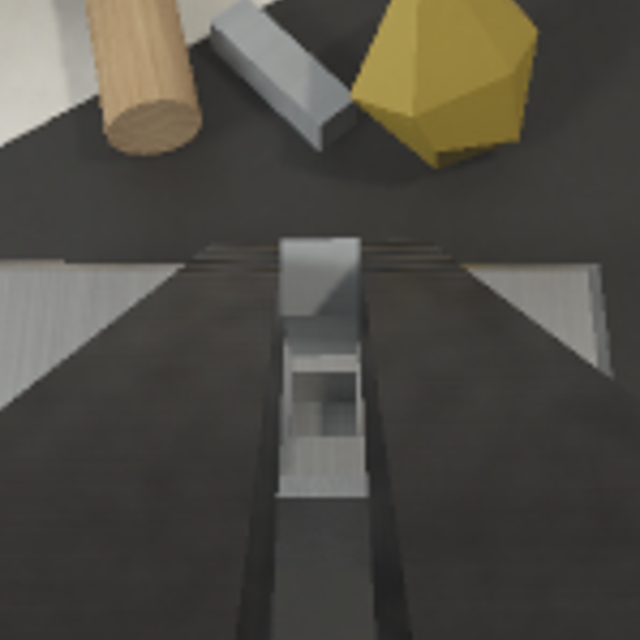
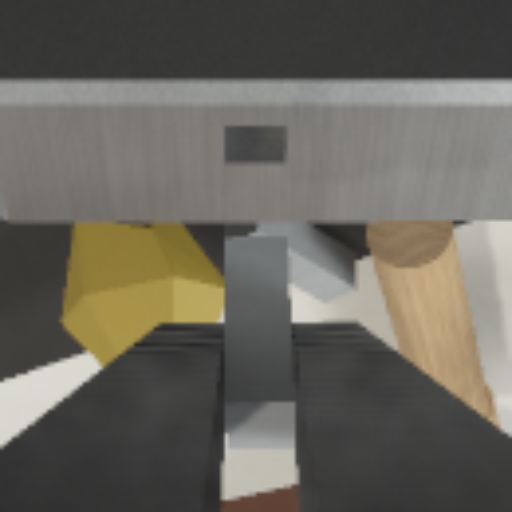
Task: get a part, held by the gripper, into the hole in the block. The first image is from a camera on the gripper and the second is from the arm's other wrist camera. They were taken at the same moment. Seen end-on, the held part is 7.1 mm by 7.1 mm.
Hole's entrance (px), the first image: (324, 403)
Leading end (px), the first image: (323, 322)
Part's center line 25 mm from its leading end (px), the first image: (320, 277)
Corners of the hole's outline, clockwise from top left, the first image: (291, 372), (357, 372), (358, 436), (290, 436)
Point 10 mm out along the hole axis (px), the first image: (324, 367)
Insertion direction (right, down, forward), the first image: [-0.01, 0.59, 0.80]
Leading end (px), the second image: (256, 259)
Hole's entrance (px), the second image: (255, 145)
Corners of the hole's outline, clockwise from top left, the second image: (223, 126), (287, 126), (285, 163), (223, 163)
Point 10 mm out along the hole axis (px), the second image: (255, 215)
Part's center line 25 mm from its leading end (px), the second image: (260, 425)
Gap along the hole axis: 13.9 mm
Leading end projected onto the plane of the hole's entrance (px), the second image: (256, 162)
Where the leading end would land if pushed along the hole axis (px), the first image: (323, 375)

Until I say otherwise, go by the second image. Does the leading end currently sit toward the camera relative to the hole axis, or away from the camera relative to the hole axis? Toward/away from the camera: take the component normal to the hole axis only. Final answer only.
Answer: Away

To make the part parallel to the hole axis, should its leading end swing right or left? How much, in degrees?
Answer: Right, 1 deg

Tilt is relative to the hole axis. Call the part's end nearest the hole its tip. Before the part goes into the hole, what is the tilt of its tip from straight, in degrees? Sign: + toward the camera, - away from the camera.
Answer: -16°

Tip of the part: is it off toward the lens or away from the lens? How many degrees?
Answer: Away from the lens, 16°
